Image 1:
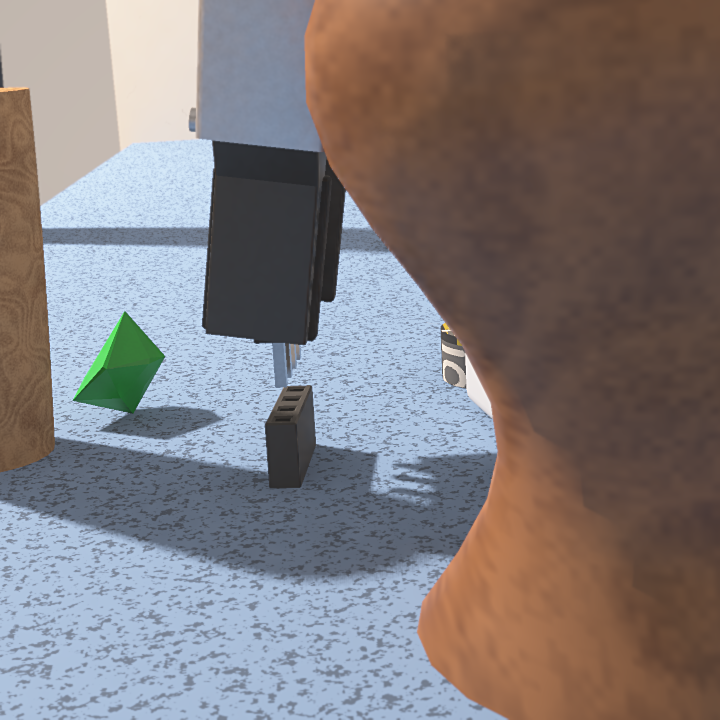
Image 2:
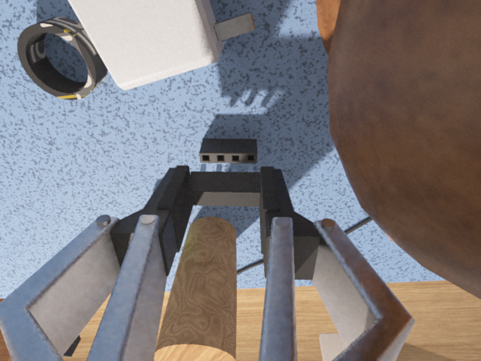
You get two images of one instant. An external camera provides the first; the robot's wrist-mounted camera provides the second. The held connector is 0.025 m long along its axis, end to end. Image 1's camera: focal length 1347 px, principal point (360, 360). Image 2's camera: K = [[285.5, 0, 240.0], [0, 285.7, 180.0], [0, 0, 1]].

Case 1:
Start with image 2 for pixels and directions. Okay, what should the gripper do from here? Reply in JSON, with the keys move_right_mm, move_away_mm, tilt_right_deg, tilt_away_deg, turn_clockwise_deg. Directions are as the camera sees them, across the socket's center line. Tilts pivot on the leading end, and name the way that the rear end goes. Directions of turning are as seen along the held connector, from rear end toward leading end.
{"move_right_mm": 0.1, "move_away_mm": 0.3, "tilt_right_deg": 0, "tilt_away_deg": 0, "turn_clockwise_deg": 0}
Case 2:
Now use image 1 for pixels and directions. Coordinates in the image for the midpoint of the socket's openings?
(289, 403)
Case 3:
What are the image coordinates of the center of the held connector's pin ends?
(288, 372)
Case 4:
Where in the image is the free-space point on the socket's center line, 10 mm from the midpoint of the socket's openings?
(286, 359)
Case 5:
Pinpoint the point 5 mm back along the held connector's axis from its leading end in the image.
(287, 350)
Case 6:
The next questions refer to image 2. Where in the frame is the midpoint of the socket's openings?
(228, 158)
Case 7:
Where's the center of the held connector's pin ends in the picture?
(227, 165)
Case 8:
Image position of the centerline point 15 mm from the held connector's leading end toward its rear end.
(225, 184)
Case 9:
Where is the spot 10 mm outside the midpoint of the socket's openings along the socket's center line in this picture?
(227, 169)
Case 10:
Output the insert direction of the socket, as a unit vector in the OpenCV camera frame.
[0.03, -0.63, 0.77]
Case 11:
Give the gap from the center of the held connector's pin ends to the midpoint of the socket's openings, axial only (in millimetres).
7.2
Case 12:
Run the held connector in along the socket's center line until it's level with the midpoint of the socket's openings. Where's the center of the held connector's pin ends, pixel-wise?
(228, 157)
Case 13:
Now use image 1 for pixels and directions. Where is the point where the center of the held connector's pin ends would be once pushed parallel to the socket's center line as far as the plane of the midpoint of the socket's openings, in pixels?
(291, 403)
